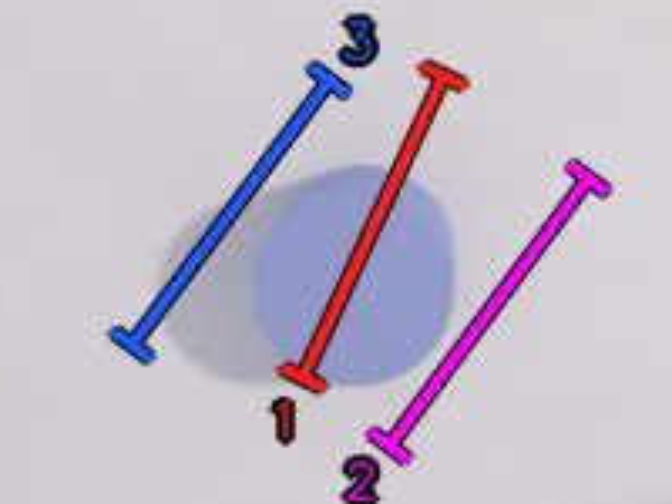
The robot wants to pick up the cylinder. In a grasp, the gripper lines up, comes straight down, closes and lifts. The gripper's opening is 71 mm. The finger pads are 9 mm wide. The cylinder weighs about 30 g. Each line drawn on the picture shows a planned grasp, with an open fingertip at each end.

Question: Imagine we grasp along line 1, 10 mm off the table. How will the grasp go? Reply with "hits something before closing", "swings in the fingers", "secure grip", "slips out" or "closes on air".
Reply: secure grip
